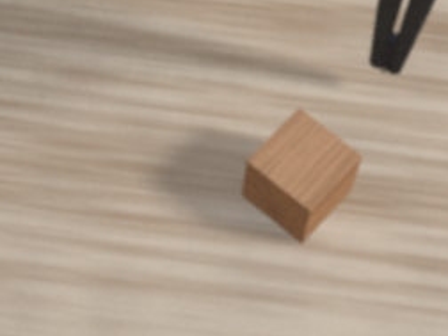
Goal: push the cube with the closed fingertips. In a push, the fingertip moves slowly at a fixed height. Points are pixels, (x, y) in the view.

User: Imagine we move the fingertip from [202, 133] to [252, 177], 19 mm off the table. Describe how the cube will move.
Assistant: It slides, and turns counterclockwise by about 20° (seen from above).
